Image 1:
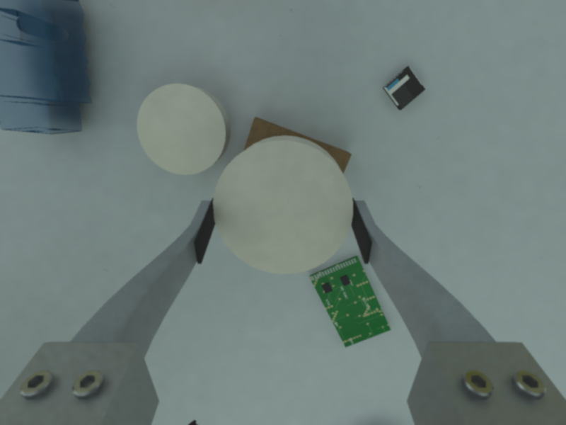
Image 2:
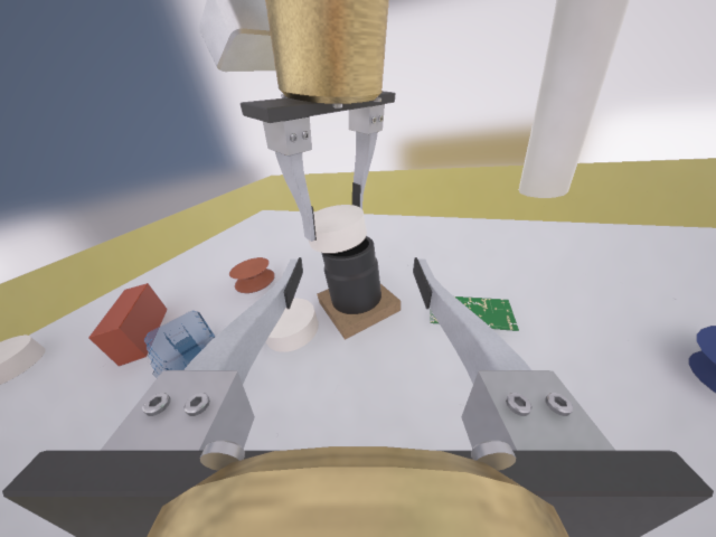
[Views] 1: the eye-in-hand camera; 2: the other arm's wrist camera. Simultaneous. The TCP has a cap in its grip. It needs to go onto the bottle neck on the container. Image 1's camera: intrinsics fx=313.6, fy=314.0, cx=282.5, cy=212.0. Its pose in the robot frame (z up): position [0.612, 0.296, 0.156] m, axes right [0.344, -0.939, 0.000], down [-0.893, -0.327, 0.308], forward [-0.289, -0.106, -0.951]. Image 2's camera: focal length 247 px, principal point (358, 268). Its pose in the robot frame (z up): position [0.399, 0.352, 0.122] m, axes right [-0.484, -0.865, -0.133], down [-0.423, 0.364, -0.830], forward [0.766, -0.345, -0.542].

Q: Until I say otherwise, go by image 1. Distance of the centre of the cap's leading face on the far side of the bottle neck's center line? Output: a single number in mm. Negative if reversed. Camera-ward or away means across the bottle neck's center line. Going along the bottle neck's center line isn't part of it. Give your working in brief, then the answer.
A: Image 1: leading end at (285, 197), bottle neck at (286, 213)
Image 2: leading end at (338, 236), bottle neck at (347, 245)
Let g be the gap along the axis, d the offset away from image 1's camera, and s the offset to the right in image 1
s ≈ -0.5 mm
In image 1 it looks -6.3 mm out along the axis: 0.31 g + 0.95 d + 0.01 s = -6.3
In image 2 it looks 8.5 mm out along the axis: 0.89 g - 0.33 d + 0.32 s = 8.5
Solving: g = 6.5 mm, d = -8.7 mm
=> -8.7
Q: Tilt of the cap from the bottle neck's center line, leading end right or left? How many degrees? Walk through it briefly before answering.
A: Leading end at (285, 197)
10 mm back along its center line: (283, 205)
If it were straight, that would be at (285, 204)
The difference has a component of 1.8 px left
At about 2.64 px/mm, that's 1.8 / 2.64 = 0.7 mm
Its tail end leans asin(0.7 / 10) = 4° that way, so its leading end points right
=> right, 4 degrees
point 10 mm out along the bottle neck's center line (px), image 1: (287, 220)
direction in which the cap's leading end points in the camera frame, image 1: [0.07, -0.32, 0.95]
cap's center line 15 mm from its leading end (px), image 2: (334, 221)
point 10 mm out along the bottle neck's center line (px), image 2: (345, 234)
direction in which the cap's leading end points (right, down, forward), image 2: [0.17, 0.79, 0.59]
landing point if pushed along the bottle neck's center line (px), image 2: (339, 243)
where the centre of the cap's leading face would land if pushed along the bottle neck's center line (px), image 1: (285, 193)
